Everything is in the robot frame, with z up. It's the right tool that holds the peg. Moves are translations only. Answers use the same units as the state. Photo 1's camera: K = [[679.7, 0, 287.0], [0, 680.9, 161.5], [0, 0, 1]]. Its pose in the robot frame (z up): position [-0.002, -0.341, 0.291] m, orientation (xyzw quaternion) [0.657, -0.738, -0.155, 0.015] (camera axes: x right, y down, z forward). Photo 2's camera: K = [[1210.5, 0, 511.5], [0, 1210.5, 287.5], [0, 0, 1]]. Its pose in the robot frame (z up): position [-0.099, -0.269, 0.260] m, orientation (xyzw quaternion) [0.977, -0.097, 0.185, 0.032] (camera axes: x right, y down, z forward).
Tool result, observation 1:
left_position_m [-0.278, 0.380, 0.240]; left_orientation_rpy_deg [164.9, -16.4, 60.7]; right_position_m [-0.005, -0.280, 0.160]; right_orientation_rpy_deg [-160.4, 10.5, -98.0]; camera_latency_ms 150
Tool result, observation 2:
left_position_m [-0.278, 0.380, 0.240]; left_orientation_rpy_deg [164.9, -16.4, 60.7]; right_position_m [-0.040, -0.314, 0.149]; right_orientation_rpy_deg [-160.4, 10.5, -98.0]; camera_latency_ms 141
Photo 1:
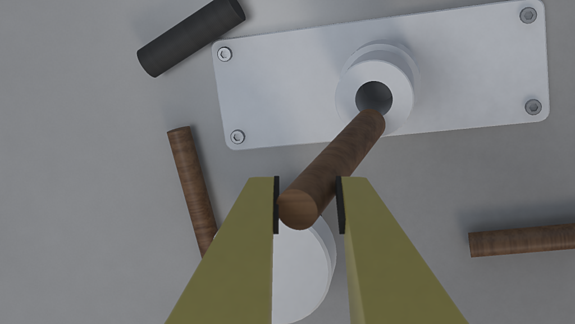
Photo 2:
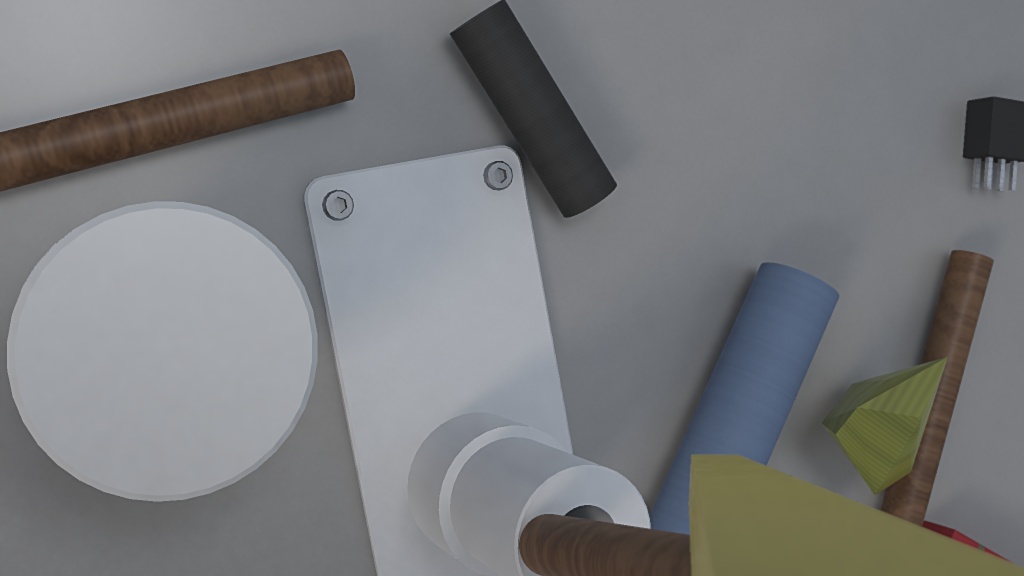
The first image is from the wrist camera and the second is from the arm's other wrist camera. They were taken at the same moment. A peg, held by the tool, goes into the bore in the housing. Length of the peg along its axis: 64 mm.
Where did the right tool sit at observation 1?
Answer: [-0.005, -0.280, 0.160]
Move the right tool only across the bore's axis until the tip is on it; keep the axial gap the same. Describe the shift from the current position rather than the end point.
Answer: [0.007, -0.002, 0.000]
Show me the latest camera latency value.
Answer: 141 ms
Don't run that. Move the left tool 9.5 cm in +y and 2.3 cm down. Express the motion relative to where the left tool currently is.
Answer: [0.000, 0.095, -0.023]
